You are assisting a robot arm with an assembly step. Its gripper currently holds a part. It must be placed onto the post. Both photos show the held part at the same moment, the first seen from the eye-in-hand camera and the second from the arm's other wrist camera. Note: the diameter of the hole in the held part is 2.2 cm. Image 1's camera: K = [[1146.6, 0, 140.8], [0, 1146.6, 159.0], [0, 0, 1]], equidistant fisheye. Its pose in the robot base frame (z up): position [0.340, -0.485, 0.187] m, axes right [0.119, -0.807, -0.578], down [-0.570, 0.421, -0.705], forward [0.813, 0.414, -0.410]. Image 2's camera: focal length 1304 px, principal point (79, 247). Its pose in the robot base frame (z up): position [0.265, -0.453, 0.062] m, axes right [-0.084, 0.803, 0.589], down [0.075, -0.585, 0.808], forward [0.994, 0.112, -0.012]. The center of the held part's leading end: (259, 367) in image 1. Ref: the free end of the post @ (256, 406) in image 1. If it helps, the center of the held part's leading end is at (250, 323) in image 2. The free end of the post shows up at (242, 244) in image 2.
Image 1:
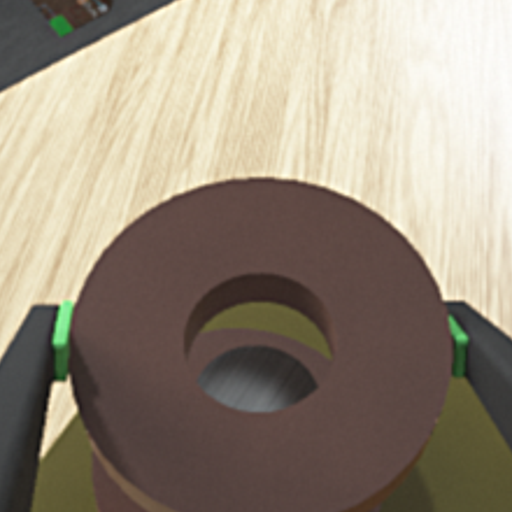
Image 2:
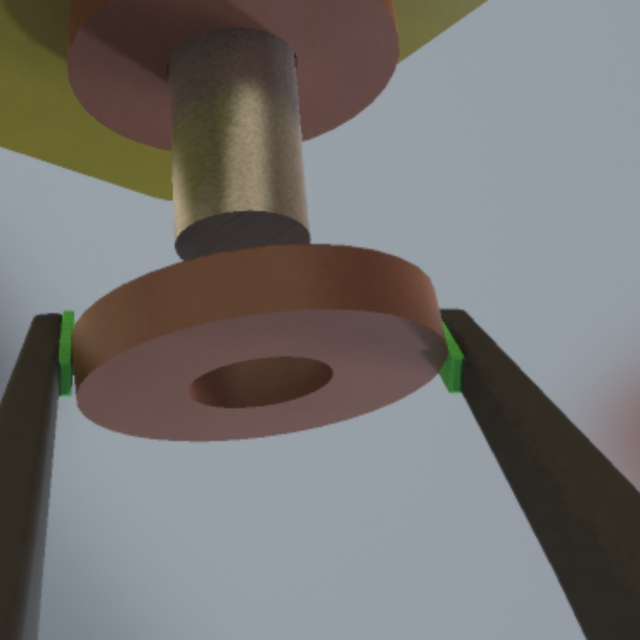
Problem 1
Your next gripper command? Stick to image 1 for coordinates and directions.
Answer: Swing the part's tail end 6° right, pivoting on its leading end. Shift the part 1 mm right and 2 mm toward the camera. Then guide it straight on.
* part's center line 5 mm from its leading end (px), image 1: (259, 354)
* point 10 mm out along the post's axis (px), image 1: (263, 385)
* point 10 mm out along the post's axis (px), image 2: (246, 301)
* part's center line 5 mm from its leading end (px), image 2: (255, 353)
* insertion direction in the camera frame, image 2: [0.00, -0.88, 0.47]
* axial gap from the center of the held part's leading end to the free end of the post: 13 mm
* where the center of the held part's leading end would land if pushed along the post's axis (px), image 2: (246, 249)
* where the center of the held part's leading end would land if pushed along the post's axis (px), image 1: (252, 395)
